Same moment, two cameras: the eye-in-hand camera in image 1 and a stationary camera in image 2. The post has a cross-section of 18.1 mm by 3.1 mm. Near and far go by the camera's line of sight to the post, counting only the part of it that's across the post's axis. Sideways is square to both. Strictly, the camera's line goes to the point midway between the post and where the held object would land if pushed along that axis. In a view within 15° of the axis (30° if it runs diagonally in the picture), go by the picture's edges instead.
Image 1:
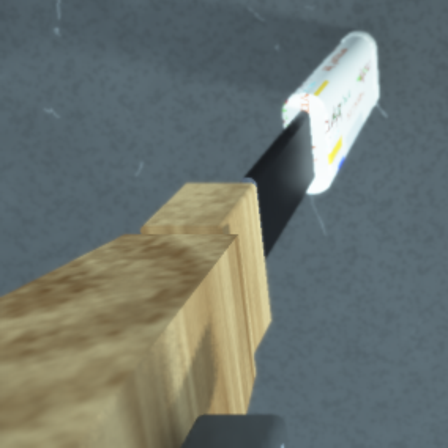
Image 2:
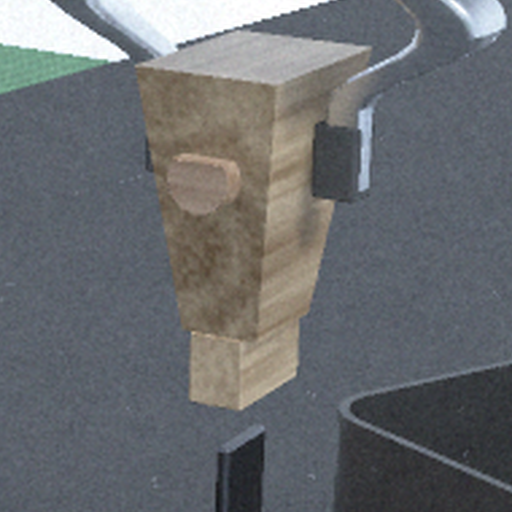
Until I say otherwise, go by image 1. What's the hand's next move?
It's lined up and straight, so push it straight on.
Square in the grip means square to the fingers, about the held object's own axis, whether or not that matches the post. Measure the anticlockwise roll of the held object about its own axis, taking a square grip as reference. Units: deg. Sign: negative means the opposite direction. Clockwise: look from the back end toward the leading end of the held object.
0
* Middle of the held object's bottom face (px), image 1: [229, 254]
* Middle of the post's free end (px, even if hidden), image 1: [250, 224]
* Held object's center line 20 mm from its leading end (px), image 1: [174, 332]
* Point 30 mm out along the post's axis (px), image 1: [174, 331]
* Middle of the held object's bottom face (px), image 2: [243, 388]
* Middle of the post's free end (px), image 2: [241, 435]
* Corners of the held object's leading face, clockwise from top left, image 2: [187, 401], [246, 365], [298, 375], [240, 411]
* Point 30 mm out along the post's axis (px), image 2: [247, 293]
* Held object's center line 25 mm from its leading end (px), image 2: [248, 268]
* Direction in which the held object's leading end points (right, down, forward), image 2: [-0.04, 0.95, 0.31]
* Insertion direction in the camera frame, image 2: [-0.04, 0.95, 0.31]
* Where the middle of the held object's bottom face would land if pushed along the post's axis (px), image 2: [241, 435]
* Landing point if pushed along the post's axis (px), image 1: [250, 224]
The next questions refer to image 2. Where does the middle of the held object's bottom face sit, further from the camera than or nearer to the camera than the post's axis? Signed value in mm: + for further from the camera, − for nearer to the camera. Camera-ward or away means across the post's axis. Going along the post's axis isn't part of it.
0.0
